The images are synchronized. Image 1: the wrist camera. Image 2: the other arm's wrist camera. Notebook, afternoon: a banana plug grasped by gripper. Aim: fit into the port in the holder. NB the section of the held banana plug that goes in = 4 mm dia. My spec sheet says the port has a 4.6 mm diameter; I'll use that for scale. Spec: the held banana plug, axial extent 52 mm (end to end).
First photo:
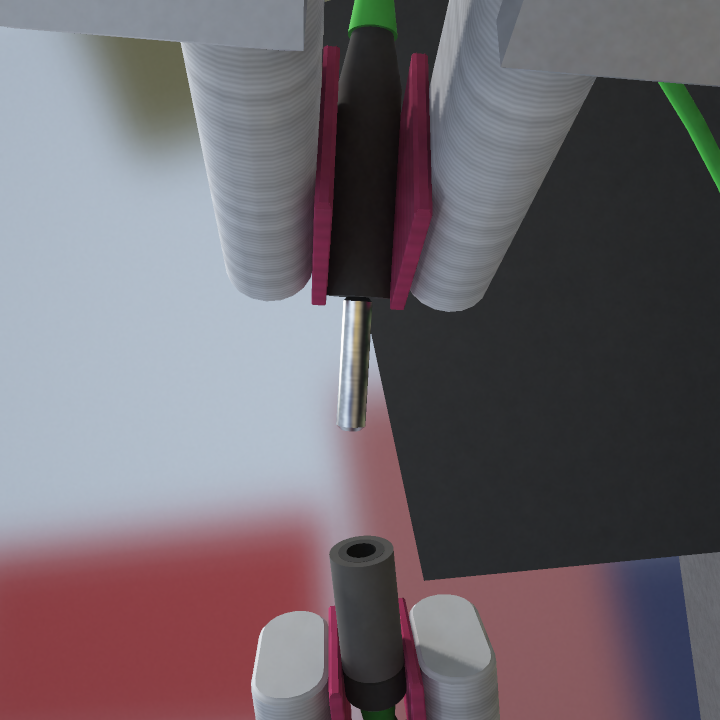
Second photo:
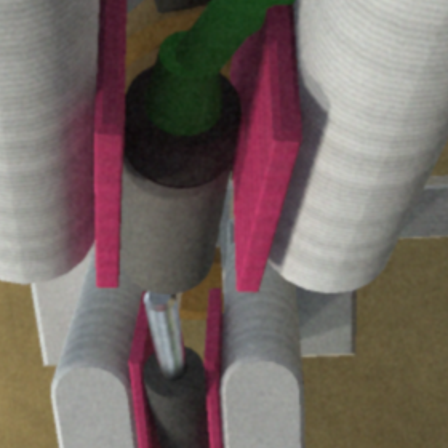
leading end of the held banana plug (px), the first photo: [350, 429]
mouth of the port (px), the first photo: [361, 550]
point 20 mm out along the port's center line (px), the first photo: [347, 424]
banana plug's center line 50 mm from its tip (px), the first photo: [371, 52]
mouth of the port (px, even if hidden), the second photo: [166, 252]
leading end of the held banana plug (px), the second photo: [159, 295]
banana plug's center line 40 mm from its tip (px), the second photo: [187, 443]
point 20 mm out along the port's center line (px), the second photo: [157, 337]
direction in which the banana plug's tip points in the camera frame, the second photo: [-0.10, -0.53, -0.84]
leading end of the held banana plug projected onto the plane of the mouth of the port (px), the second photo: [169, 202]
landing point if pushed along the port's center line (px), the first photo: [365, 571]
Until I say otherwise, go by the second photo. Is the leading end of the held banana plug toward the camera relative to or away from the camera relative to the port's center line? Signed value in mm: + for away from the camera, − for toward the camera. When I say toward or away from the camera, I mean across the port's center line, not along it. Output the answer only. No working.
+6
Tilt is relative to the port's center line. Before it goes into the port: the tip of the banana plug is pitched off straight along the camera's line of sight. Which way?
Away from the lens
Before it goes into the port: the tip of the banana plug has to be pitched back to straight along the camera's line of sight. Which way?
Toward the lens
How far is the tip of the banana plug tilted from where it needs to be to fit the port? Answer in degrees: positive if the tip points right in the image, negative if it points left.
-10°
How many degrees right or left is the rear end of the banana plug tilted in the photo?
10° right.
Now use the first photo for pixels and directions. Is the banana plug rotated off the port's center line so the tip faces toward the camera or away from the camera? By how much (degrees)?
toward, 7 degrees
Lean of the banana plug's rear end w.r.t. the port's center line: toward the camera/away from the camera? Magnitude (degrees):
away, 7 degrees
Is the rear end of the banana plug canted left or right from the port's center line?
right
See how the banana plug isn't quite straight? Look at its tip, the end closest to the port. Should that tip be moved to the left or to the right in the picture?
Right
